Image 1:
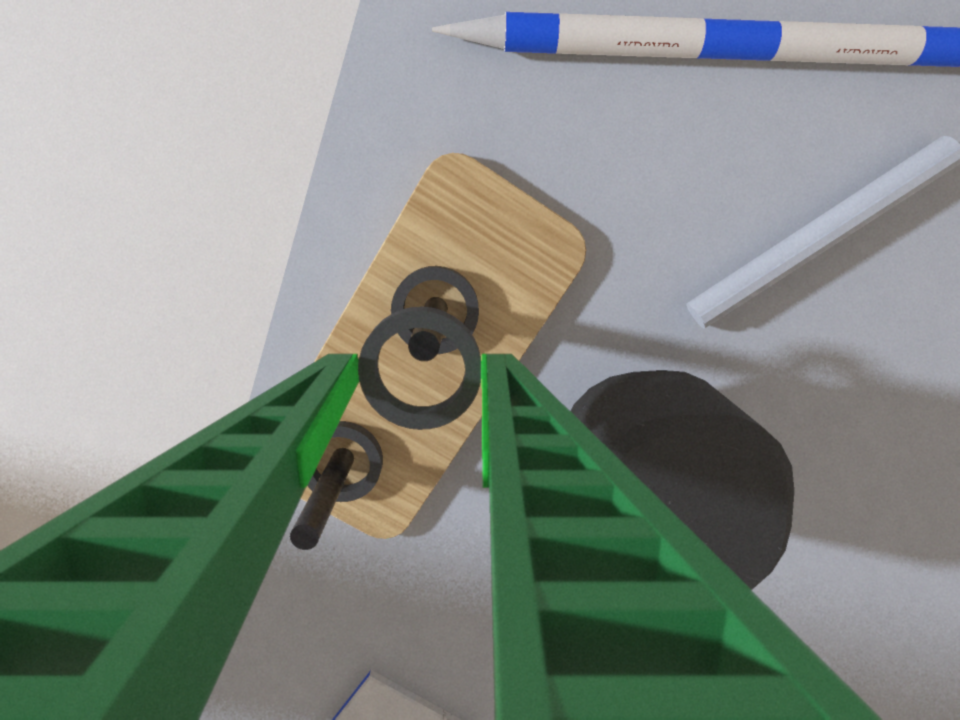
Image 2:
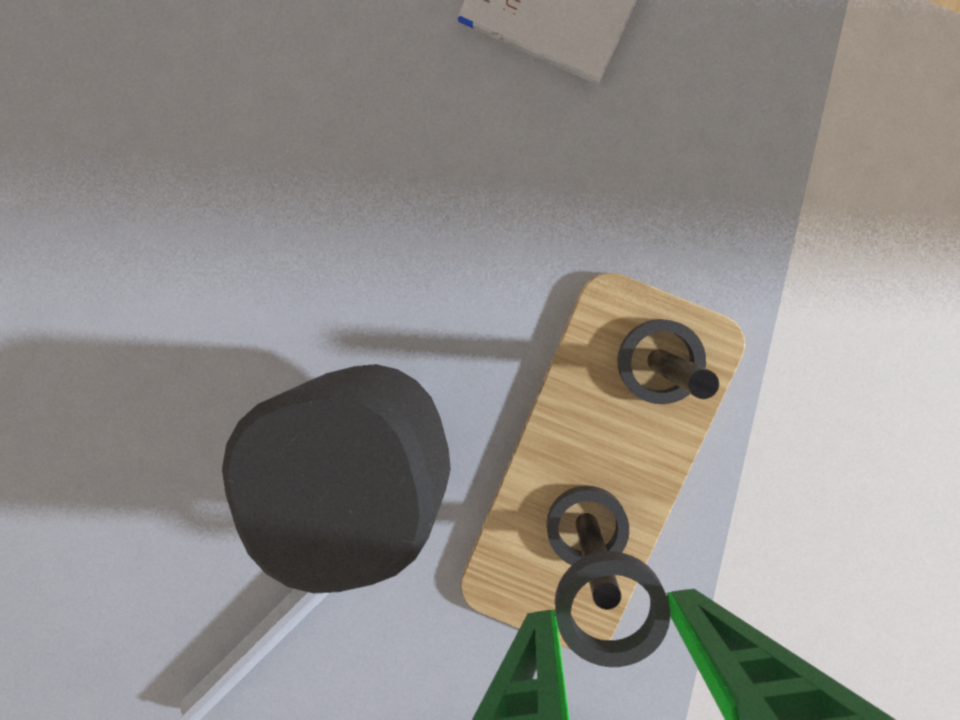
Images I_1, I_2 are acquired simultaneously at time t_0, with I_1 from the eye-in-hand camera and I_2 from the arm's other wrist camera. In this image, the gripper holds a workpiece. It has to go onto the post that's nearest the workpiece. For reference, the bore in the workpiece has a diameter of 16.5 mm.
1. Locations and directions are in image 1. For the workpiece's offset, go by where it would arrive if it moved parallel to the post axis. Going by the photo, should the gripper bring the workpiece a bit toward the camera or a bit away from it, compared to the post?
A bit toward the camera, 1.9 mm.

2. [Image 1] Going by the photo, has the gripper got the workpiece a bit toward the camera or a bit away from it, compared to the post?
A bit away from the camera, 1.9 mm.

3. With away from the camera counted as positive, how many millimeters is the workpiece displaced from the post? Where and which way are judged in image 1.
1.9 mm

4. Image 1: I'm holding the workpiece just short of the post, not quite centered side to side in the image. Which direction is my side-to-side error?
Rightward.

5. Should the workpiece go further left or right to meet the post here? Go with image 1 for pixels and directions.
left

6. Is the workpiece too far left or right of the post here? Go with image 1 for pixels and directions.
right
